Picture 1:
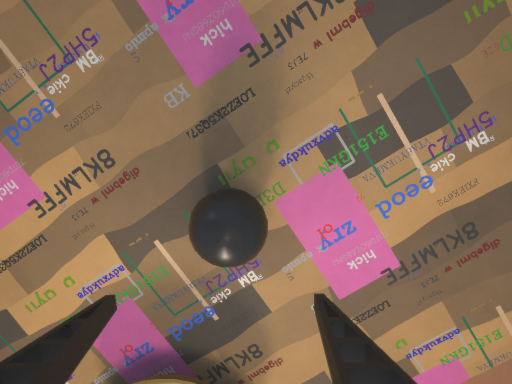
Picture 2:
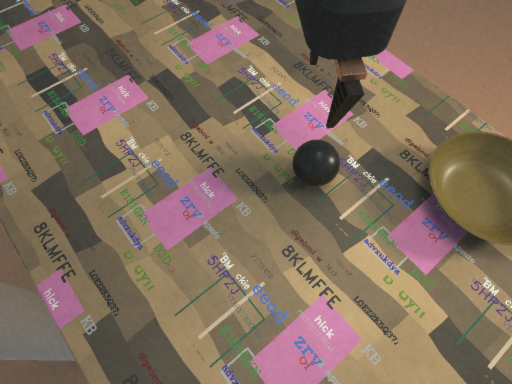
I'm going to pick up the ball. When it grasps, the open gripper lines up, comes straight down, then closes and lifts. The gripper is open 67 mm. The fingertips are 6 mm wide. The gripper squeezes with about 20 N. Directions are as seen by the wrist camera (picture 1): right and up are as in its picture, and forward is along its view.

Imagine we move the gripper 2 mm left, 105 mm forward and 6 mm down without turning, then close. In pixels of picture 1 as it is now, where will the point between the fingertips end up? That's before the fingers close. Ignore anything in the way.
(231, 256)

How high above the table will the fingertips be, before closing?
32 mm

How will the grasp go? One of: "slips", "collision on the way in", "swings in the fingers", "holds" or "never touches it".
slips

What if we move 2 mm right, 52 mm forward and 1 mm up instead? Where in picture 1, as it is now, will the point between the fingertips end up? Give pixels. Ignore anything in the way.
(232, 264)
